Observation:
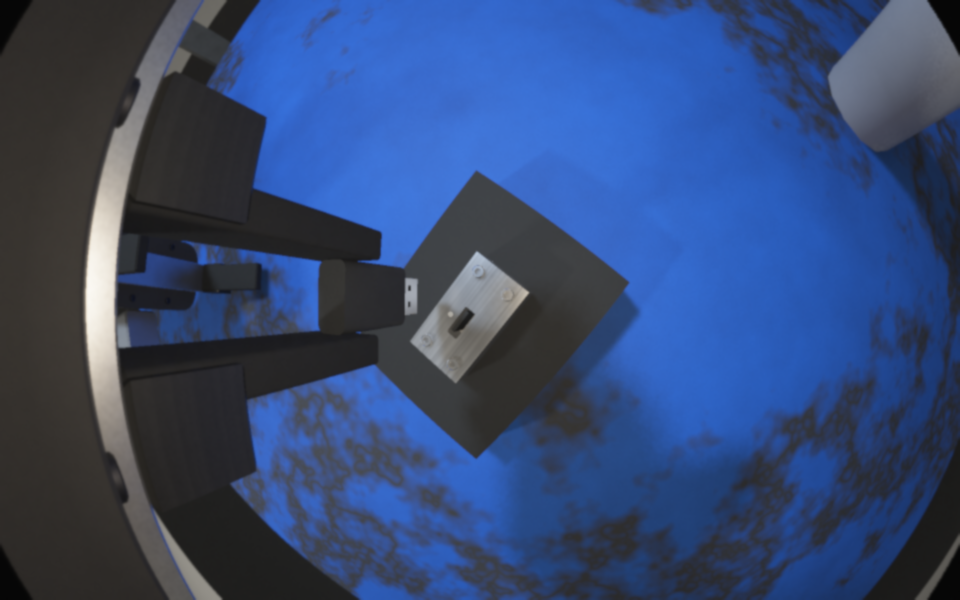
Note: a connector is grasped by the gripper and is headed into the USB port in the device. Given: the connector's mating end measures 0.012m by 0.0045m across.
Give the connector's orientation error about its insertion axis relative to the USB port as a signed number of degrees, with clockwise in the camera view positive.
-37°
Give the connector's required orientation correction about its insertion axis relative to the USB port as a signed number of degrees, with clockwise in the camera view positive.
37°
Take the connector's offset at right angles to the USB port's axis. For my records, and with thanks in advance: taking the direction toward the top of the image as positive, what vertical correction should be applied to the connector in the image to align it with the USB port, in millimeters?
-11 mm
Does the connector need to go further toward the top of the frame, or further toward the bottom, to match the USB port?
Further toward the bottom
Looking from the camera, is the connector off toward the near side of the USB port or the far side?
Far side
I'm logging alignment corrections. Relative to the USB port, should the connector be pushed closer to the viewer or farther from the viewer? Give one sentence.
It should be pushed closer to the viewer.
